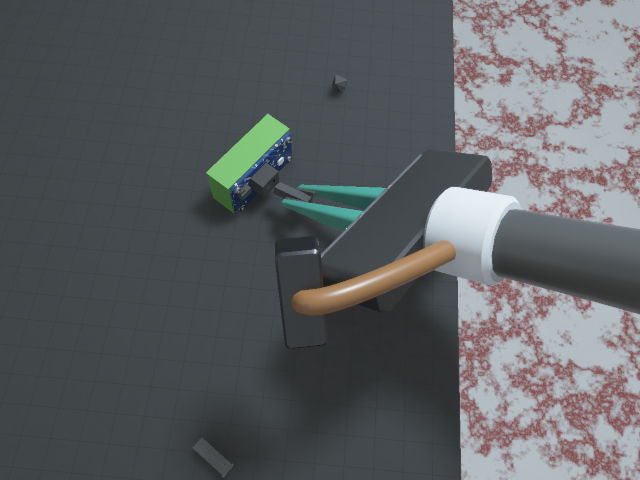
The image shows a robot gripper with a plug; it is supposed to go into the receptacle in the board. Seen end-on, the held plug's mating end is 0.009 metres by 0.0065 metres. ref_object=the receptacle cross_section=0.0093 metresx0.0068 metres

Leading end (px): (276,187)
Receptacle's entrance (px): (271,184)
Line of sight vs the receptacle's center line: 69 deg
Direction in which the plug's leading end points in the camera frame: [-0.88, -0.42, 0.23]
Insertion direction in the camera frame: [-0.78, -0.58, 0.24]
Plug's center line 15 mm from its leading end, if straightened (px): (290,198)
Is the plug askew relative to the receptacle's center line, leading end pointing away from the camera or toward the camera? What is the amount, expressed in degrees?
1 deg toward
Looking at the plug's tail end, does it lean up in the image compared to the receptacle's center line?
Yes
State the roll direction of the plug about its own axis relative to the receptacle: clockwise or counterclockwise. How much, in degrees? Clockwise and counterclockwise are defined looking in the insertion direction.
Unclear from this view: somewhere between 60 deg clockwise and 18 deg clockwise. I'd look again from closer, or from another side.
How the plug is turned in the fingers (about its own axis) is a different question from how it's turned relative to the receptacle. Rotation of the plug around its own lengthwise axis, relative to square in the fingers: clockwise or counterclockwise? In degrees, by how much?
Can't tell exactly from this view: probably between 33 deg clockwise and 9 deg counterclockwise. A closer look or another angle would help.
